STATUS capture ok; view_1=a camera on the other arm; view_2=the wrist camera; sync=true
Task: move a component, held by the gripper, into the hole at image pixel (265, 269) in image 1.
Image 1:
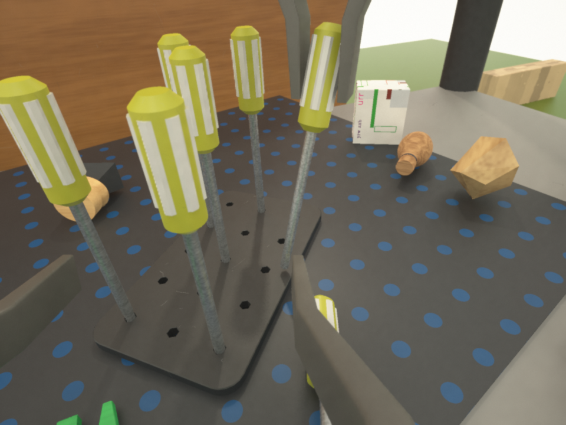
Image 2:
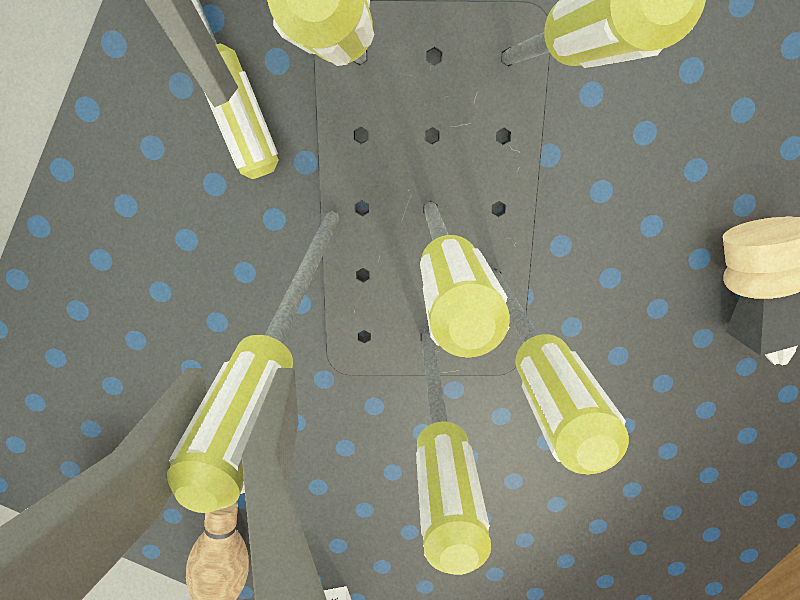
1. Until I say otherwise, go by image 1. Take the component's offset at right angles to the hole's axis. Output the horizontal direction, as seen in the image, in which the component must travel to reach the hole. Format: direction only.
left
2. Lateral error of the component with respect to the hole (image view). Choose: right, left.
Right
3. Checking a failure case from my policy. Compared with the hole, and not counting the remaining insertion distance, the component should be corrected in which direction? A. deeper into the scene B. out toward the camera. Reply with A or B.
A
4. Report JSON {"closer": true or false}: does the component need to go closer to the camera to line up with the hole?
{"closer": false}
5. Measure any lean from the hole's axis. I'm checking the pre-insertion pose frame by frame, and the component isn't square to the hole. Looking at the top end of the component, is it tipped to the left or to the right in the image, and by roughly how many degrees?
To the right, about 12.6°
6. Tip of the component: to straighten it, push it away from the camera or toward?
Away
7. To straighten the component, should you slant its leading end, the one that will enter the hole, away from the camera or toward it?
away
